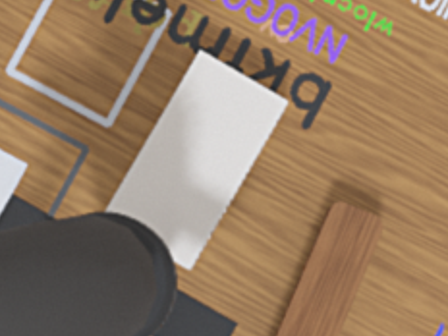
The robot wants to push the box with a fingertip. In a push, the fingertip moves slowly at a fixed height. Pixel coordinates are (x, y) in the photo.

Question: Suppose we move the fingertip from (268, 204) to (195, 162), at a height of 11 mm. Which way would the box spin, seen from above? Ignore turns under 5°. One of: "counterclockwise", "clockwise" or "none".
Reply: none
